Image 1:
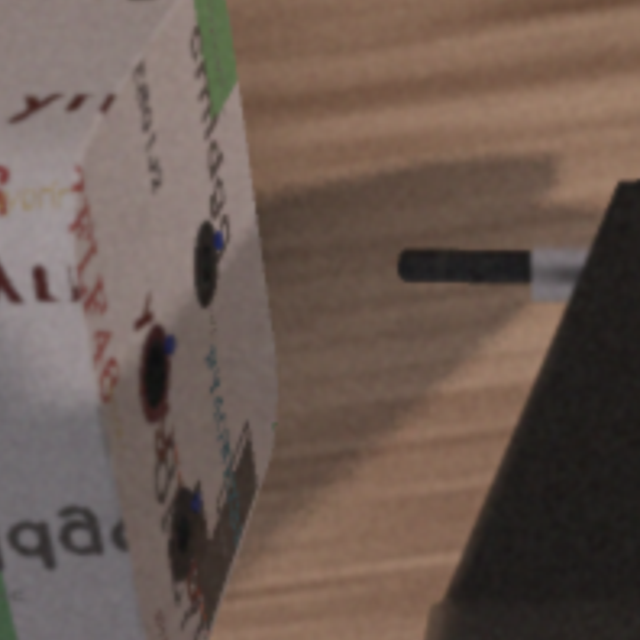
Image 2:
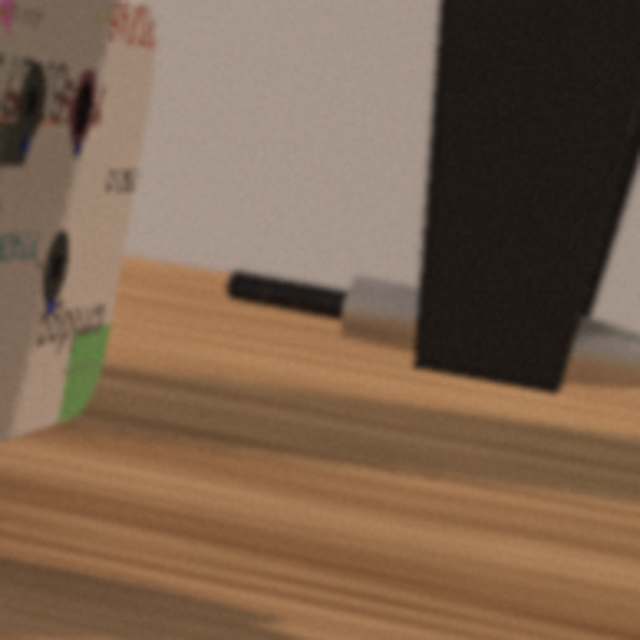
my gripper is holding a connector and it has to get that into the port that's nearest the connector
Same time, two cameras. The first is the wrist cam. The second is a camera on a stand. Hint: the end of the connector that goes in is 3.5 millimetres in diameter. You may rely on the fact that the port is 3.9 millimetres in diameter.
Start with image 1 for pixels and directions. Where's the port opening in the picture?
[206, 264]

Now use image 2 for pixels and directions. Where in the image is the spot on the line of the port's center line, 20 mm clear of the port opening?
[220, 297]

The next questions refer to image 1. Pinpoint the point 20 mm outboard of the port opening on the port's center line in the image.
[396, 259]

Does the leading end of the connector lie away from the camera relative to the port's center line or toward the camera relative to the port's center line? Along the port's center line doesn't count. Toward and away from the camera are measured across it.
toward

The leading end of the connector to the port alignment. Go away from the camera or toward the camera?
away

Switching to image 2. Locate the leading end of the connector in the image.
[229, 284]

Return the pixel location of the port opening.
[56, 267]

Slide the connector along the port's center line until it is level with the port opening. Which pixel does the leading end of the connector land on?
[59, 253]

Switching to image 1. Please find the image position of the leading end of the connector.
[399, 265]

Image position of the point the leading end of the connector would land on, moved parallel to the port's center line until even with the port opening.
[201, 269]

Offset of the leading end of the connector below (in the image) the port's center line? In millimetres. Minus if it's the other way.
0.6
